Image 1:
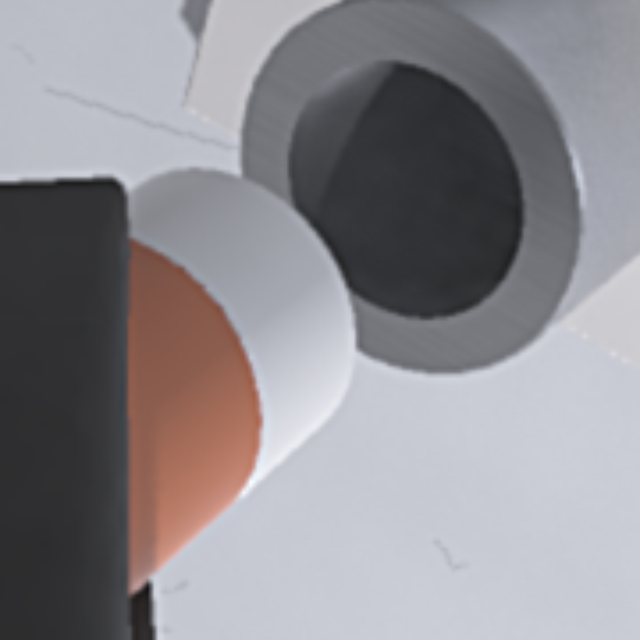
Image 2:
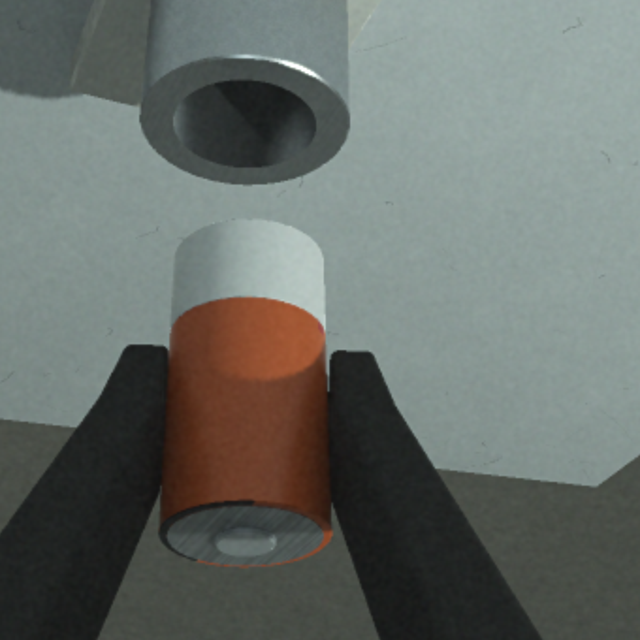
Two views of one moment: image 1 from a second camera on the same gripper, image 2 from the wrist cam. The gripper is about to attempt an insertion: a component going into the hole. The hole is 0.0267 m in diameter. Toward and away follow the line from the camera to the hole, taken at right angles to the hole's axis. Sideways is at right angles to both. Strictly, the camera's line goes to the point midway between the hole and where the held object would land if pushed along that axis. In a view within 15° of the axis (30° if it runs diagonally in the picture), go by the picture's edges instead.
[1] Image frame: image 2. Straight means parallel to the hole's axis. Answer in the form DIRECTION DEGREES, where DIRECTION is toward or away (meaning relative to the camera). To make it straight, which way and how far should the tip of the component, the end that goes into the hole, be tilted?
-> toward 3
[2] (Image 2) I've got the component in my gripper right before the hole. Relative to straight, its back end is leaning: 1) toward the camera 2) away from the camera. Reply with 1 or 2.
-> 1
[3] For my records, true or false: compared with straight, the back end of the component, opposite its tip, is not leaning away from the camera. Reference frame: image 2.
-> True
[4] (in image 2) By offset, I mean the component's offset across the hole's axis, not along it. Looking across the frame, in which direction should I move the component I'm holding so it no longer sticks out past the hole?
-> To the left.
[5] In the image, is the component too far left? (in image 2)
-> No
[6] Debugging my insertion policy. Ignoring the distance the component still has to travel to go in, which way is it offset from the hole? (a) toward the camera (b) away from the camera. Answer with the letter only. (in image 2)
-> b
